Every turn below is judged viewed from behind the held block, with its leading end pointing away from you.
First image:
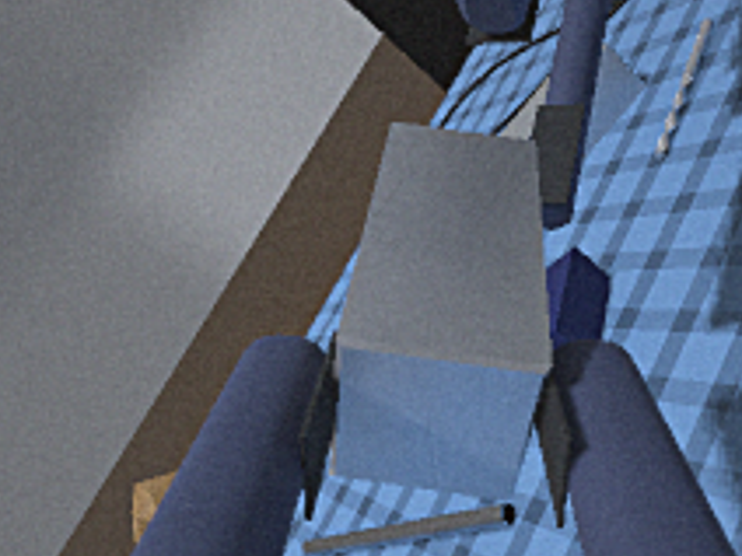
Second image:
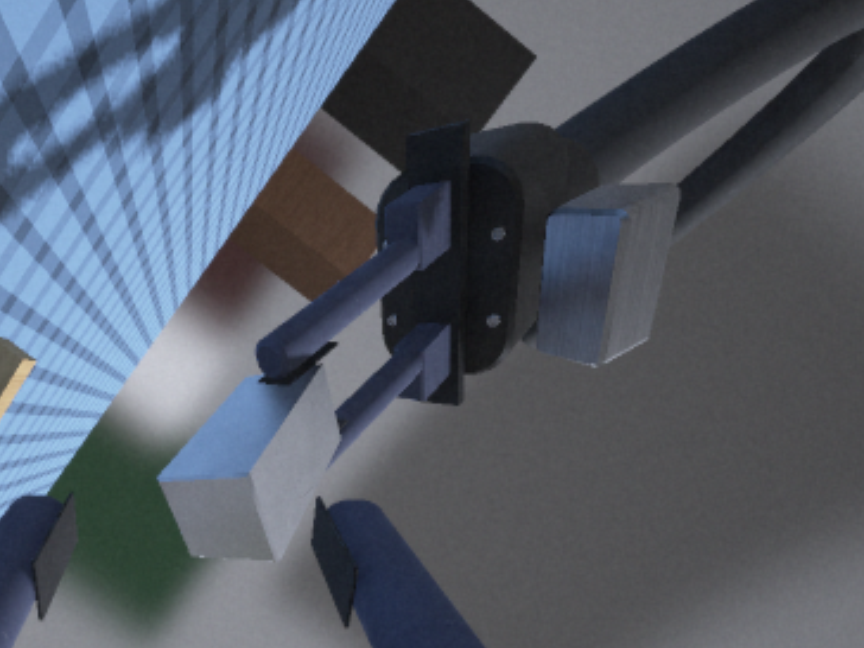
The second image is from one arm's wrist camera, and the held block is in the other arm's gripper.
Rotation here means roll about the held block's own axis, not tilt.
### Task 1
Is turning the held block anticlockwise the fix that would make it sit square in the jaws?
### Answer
yes
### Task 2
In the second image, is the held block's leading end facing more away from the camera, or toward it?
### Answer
toward
